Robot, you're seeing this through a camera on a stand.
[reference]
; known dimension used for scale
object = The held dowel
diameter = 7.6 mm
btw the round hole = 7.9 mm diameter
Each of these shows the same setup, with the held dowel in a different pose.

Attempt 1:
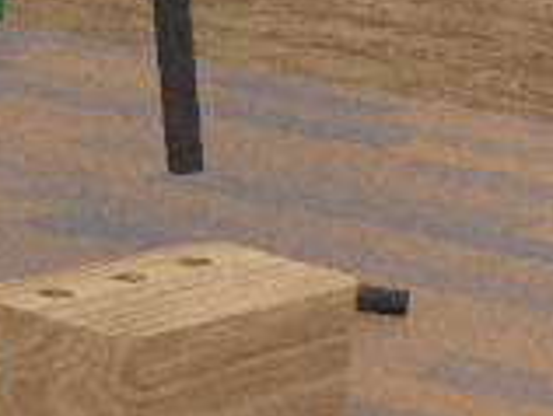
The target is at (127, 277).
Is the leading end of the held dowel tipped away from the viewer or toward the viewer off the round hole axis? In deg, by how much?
2° away
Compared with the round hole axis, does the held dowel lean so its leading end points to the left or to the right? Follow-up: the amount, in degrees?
8° right

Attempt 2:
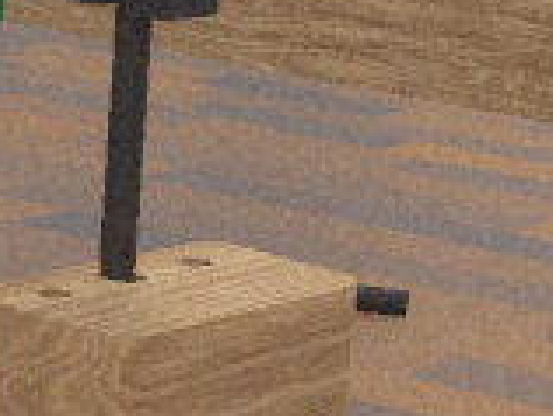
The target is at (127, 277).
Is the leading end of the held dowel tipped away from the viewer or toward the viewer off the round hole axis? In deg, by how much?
1° away
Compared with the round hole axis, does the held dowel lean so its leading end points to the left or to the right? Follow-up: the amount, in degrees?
1° left

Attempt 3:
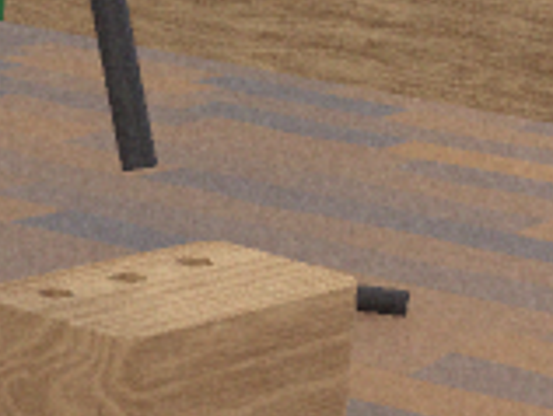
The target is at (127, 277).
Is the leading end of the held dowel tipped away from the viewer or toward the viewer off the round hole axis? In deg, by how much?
11° toward
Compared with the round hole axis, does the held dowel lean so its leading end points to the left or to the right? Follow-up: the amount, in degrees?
13° right

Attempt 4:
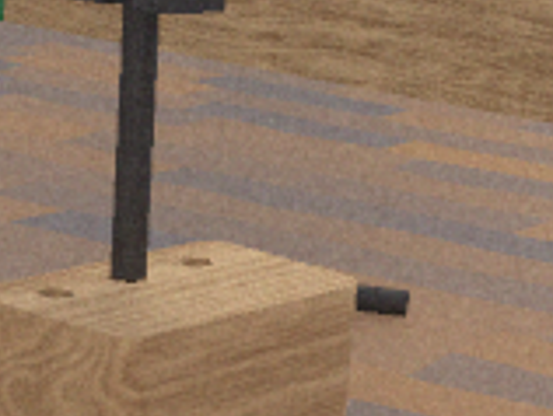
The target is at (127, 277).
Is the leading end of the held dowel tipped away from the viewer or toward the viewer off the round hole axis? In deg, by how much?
1° toward
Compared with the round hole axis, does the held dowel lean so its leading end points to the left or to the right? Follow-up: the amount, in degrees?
0°

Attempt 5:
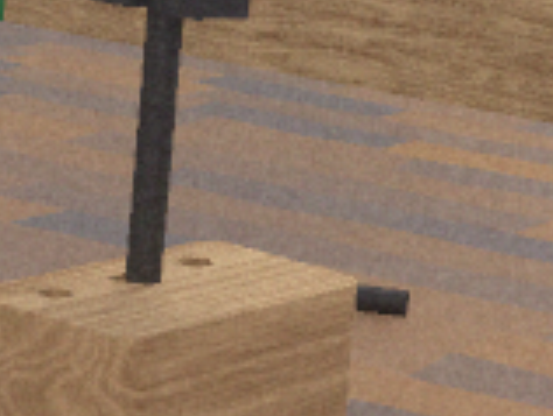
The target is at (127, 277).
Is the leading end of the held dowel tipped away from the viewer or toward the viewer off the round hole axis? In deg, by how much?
2° toward
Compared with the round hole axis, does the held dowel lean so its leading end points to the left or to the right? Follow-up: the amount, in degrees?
2° left

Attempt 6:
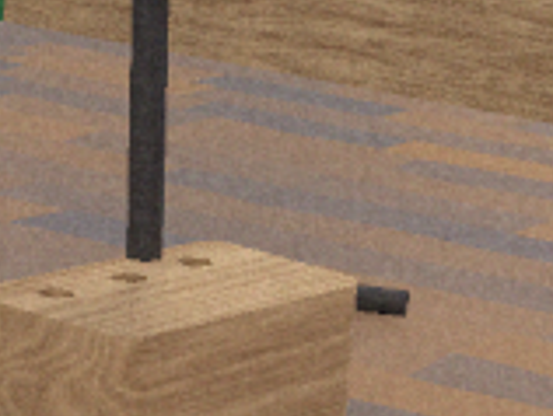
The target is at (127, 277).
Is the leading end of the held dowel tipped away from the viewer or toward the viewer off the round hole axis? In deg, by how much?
2° toward
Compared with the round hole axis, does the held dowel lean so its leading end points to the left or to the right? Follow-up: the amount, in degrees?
2° right

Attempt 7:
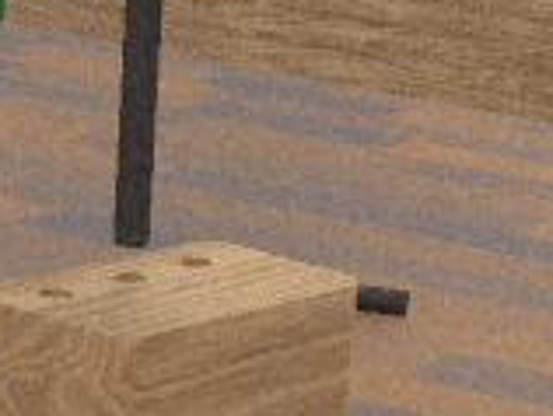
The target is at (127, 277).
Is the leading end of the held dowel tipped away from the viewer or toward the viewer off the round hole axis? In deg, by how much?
0°
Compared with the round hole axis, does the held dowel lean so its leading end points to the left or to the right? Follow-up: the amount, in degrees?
0°

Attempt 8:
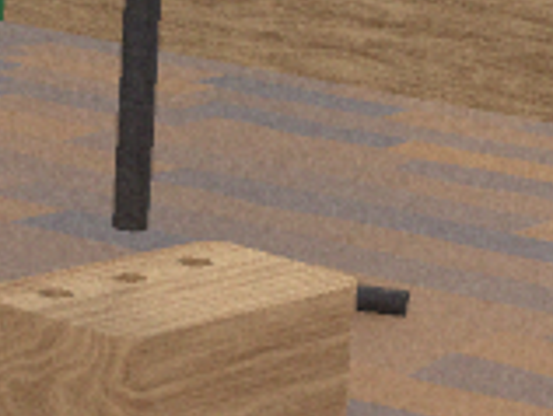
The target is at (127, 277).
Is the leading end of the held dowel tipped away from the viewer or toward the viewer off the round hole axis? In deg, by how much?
0°
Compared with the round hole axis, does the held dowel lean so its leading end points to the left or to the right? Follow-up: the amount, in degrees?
0°
